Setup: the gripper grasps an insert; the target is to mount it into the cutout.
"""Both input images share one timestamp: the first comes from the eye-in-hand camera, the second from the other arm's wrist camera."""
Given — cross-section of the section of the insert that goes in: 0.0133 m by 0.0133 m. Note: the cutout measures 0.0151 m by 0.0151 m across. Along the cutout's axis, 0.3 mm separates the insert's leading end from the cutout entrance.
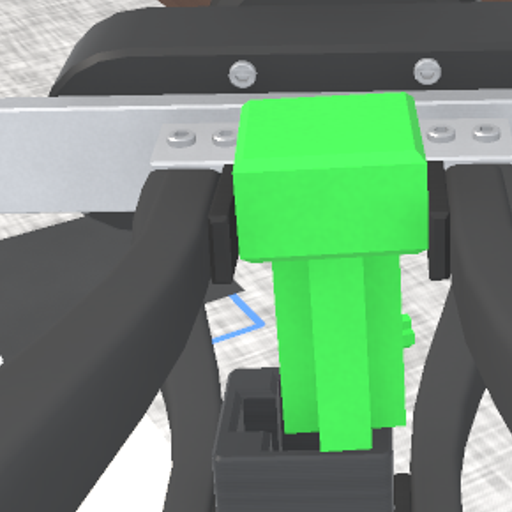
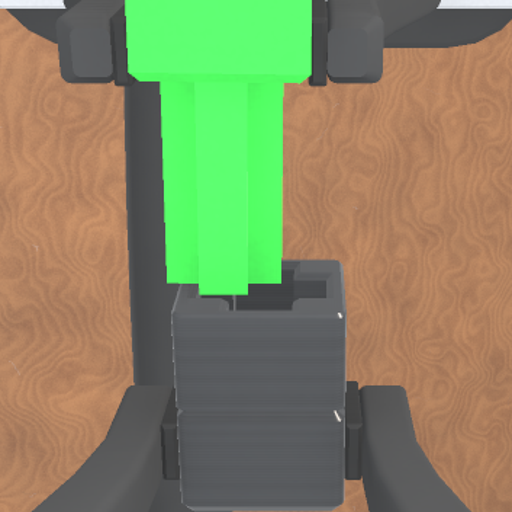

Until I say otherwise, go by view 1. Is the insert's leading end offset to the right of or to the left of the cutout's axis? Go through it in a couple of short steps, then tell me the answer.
Tip at [345, 416], cutout at [306, 408]
Gap along the axis ≈ 0.3 mm
Pushed straight in, it lands at [345, 418]
Its miss has a component of 38.5 px to the right
Scale that way ≈ 8.96 px/mm
Offset = 38.5 / 8.96 = 4.3 mm
Answer: Right
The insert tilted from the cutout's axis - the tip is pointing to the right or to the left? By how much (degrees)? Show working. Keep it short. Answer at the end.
Tip at [345, 416]
30 mm back along its center line: [330, 167]
If it were straight, that would be at [336, 165]
The difference has a component of 6.1 px to the left
At about 9.73 px/mm, that's 6.1 / 9.73 = 0.6 mm
Its tail end leans asin(0.6 / 30) = 1° that way, so its tip points to the right
Answer: Right, 1°
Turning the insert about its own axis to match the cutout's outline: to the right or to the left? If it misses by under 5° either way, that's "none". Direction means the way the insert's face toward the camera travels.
none
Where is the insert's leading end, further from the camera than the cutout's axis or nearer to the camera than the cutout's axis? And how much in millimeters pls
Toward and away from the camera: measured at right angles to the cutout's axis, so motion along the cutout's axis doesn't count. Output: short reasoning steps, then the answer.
View 1: tip at [345, 416], cutout at [306, 408]
View 2: tip at [225, 275], cutout at [261, 284]
Let g be the gap along the axis, d the offset away from view 1's camera, and s the offset to the right in view 1
s ≈ 4.3 mm
In view 1 it looks -1.1 mm out along the axis: 0.85 g + 0.53 d - 0.01 s = -1.1
In view 2 it looks 1.1 mm out along the axis: 0.94 g - 0.34 d = 1.1
Solving: g = 0.3 mm, d = -2.4 mm
Answer: Nearer, 2.4 mm
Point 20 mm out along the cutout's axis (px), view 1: [299, 247]
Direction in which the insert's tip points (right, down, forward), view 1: [0.03, 0.92, 0.38]
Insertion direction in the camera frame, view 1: [0.01, 0.93, 0.37]
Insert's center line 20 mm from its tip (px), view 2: [222, 103]
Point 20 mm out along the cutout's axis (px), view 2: [258, 111]
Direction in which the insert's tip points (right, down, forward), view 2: [-0.02, 0.91, 0.41]
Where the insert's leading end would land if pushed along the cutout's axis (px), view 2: [225, 278]
